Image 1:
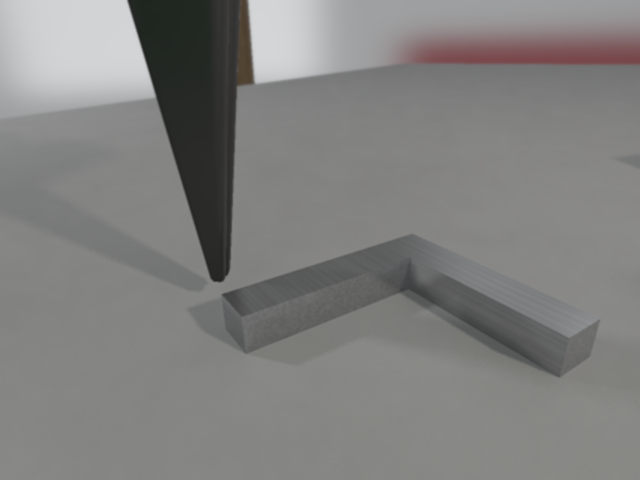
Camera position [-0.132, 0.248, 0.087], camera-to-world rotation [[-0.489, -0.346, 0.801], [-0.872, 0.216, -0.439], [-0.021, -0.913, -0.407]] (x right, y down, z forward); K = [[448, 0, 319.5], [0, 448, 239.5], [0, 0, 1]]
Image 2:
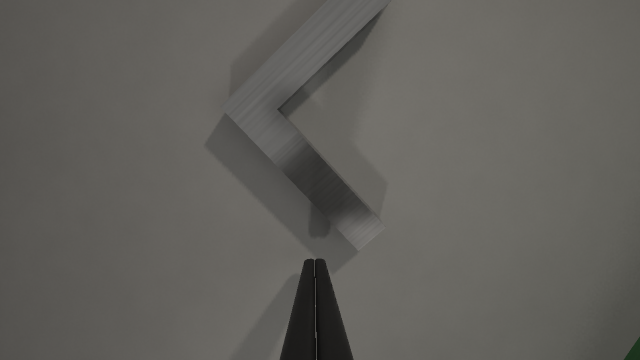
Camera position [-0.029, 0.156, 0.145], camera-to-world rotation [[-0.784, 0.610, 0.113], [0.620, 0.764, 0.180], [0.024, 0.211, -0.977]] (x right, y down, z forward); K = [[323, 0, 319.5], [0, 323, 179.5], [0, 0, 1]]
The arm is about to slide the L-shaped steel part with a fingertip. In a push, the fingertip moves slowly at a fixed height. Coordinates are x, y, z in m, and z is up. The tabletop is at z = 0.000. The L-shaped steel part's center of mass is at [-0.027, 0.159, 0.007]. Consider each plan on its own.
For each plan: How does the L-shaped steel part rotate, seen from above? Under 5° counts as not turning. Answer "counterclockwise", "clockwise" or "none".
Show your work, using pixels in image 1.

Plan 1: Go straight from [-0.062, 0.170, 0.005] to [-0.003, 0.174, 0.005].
Center of mass: [400, 291]
Path: [448, 364] to [327, 278]
Looking along the push, its line passes 0.014 m left of the center of mass.
Pushing on the left turns it clockwise.
Answer: clockwise

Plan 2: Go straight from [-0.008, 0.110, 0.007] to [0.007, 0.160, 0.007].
Center of mass: [400, 291]
Path: [463, 242] to [344, 256]
Looking along the push, its line passes 0.032 m right of the center of mass.
Pushing on the right turns it counterclockwise.
Answer: counterclockwise
